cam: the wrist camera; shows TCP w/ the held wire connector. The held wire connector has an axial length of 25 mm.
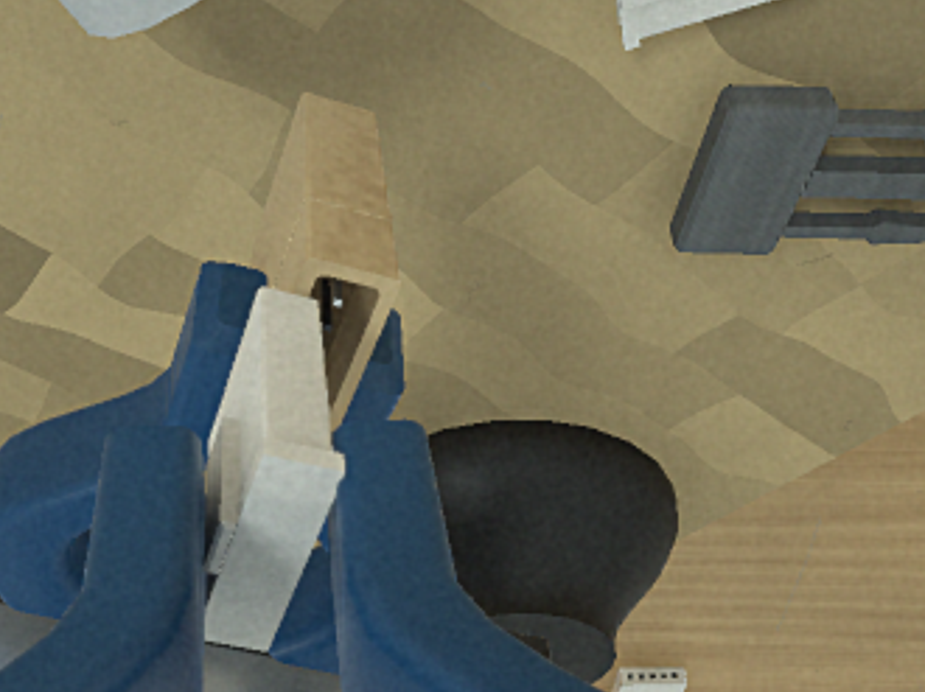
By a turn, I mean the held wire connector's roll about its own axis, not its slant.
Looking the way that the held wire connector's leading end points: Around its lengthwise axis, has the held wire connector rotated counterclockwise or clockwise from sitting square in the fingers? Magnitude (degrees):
Clockwise, 17 degrees
